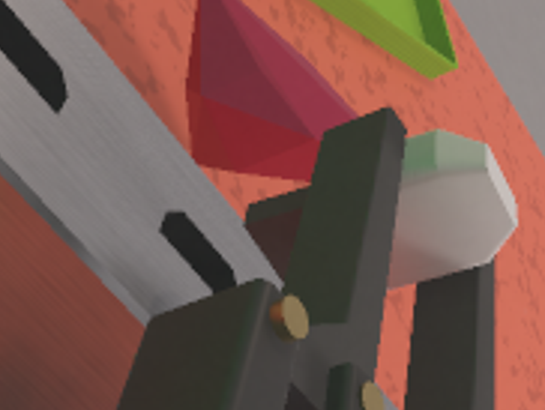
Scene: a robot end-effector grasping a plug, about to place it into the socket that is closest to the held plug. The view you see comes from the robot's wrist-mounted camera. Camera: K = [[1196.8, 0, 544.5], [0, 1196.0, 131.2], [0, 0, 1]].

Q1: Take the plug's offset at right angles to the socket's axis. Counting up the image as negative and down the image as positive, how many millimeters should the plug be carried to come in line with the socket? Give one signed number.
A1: -3 mm
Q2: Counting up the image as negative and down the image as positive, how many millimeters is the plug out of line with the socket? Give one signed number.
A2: +3 mm
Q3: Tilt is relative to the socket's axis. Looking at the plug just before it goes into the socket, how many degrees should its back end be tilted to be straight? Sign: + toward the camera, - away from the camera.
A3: +4°
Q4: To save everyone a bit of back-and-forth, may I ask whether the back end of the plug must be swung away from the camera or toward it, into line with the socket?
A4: Toward
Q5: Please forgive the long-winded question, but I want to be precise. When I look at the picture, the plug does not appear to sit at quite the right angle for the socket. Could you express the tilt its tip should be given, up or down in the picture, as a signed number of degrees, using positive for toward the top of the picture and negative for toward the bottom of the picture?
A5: -5°
